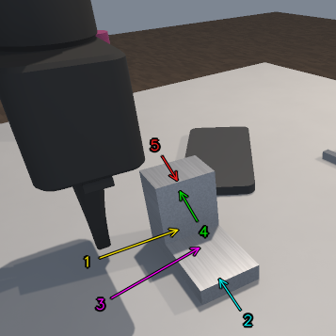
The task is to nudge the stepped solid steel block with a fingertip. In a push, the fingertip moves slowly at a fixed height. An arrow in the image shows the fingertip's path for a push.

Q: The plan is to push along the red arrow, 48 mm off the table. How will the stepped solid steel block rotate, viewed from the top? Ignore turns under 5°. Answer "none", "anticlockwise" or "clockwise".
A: none
